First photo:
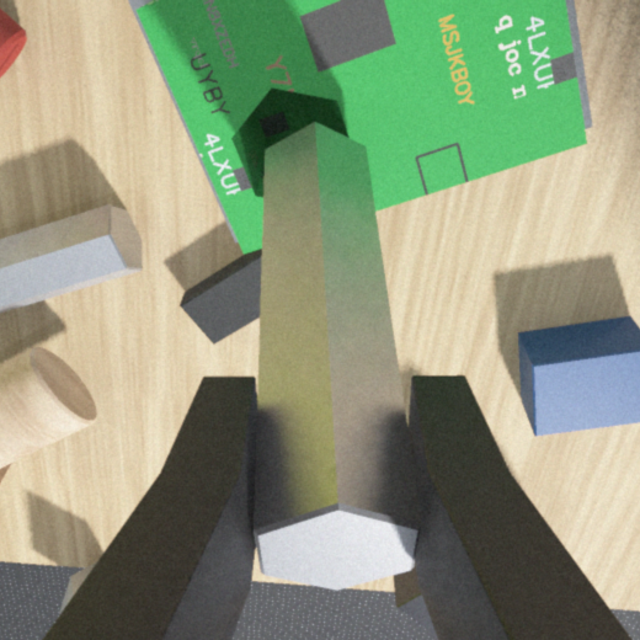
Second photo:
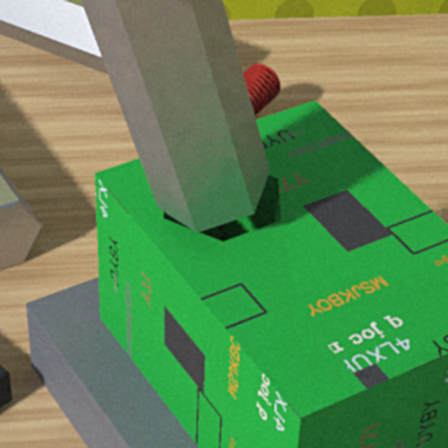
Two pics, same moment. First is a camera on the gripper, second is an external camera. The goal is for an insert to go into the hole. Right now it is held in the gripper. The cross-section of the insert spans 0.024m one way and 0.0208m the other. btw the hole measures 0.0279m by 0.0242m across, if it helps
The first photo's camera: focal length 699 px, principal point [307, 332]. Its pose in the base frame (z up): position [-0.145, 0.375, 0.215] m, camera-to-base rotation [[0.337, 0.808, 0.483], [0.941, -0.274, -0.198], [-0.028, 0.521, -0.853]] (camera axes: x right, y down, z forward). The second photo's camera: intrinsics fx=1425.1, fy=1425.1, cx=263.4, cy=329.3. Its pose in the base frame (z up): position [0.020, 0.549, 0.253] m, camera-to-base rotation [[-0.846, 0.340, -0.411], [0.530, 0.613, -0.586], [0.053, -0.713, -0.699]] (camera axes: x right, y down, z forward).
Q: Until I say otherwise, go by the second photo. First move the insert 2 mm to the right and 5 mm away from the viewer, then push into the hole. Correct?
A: Not yet. Tilt the insert's rear end 15° to the right and 6° away from the viewer, pivoting on its tip. Roll it 18° anticlockwise, as seen from its rear end. Then make that move, and push it straight in.
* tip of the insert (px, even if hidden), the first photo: [315, 171]
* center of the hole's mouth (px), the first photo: [294, 150]
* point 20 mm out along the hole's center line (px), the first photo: [290, 180]
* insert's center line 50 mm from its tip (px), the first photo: [325, 345]
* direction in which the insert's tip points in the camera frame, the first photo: [-0.02, -0.73, 0.68]
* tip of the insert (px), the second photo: [214, 190]
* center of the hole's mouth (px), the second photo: [222, 198]
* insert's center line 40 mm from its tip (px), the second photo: [165, 38]
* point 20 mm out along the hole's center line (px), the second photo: [225, 120]
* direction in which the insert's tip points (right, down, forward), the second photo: [0.20, 0.62, 0.76]
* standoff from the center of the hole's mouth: 6 mm
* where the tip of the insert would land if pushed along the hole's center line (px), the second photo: [213, 213]
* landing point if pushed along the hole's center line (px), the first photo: [316, 162]
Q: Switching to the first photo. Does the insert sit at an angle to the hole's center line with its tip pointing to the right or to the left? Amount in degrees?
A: left, 4°
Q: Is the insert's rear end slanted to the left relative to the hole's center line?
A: no
